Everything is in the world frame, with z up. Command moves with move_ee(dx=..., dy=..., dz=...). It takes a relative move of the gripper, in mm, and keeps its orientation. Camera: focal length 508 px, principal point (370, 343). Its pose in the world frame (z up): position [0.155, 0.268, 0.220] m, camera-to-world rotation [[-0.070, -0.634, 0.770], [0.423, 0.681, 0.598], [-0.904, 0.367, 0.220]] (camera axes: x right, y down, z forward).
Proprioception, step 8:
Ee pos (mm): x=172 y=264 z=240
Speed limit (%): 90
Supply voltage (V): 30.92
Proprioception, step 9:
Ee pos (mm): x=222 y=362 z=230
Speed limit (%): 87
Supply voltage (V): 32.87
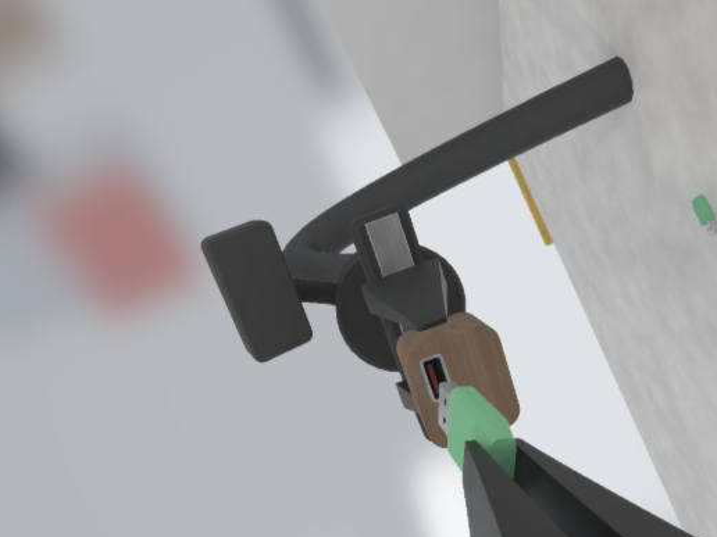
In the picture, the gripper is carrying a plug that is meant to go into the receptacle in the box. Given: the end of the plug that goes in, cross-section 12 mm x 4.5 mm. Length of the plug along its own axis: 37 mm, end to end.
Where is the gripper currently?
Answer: x=222 y=362 z=230
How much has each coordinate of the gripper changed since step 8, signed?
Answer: x=50 y=98 z=-10
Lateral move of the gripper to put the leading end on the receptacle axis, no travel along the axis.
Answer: move_ee(dx=1, dy=-1, dz=-1)
